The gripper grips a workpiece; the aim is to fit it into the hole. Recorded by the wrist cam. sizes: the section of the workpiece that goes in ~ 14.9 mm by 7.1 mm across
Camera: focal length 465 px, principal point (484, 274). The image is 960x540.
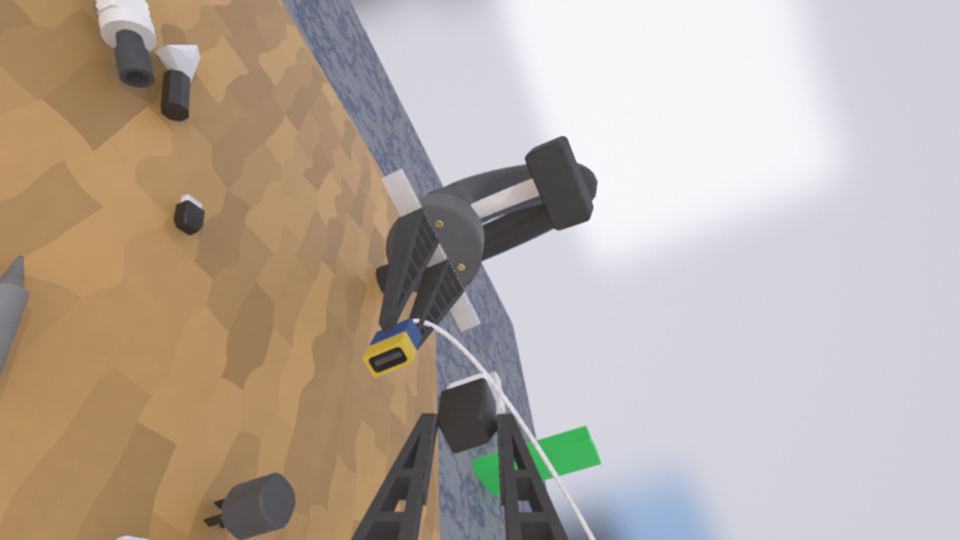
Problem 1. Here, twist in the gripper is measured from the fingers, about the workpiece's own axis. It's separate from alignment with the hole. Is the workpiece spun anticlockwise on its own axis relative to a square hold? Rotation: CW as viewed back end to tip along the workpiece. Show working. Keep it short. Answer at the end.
Across its tip, its midline runs from (450, 392) to (487, 379)
Square in the fingers, that would run from (449, 385) to (489, 386)
So it's rolled about 21° anticlockwise
=> Yes

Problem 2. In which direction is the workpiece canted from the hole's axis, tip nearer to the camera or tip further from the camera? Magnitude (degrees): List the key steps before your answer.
If it were straight, the workpiece would be seen about 33° from end-on
It's seen about 32° from end-on
Its back end leans 33 - 32 = 1° nearer to the camera, so its tip points further from the camera
=> 1° further

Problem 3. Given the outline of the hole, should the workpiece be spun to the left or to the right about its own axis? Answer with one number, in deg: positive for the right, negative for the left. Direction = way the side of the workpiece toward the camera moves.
-4

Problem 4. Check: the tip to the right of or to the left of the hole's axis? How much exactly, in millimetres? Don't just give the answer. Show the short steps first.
Tip at (469, 386), hole at (387, 360)
Gap along the axis ≈ 13.7 mm
Pushed straight in, it lands at (471, 366)
Its miss has a component of 82.3 px to the right
Scale that way ≈ 2.5 px/mm
Offset = 82.3 / 2.5 = 32.9 mm
=> 32.9 mm right

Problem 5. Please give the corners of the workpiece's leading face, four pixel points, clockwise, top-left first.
(447, 384), (484, 371), (491, 387), (454, 399)

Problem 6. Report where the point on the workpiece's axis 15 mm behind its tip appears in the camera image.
(467, 409)

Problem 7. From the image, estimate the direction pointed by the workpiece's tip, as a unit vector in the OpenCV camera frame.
[0.00, -0.31, 0.95]

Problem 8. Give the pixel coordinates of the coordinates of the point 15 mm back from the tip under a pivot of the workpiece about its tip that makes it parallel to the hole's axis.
(466, 410)
